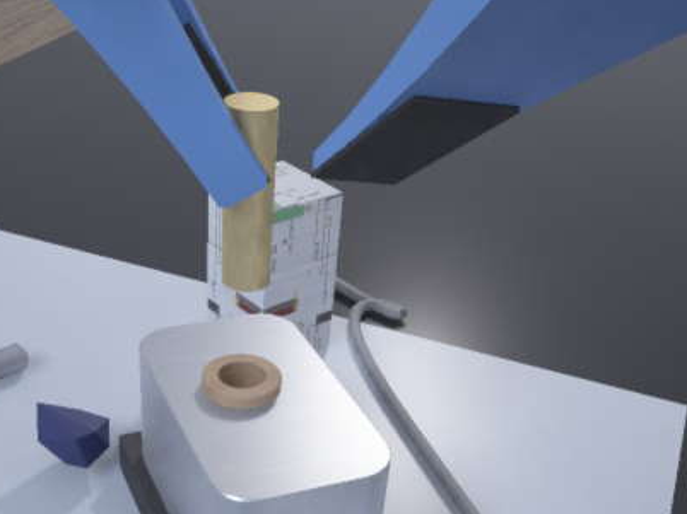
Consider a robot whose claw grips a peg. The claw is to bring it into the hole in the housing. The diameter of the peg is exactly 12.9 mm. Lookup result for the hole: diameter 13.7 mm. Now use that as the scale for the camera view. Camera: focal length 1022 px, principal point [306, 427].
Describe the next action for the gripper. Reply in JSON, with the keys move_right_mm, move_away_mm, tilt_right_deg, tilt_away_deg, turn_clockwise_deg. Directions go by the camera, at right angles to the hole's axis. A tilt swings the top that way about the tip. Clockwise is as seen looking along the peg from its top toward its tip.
{"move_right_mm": -0.1, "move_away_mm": 0.0, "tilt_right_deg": 0, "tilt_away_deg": 0, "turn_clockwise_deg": 0}
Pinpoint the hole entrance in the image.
[242, 374]
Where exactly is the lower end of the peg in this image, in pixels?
[245, 280]
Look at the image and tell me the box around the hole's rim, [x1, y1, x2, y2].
[217, 361, 266, 388]
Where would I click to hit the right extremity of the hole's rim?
[266, 375]
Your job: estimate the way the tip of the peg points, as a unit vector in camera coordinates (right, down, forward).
[-0.06, 0.80, 0.59]
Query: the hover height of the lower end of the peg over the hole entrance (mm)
29.9
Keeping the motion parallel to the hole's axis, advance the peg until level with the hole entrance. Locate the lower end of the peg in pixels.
[242, 374]
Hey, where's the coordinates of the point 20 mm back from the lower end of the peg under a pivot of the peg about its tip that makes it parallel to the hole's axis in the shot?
[248, 209]
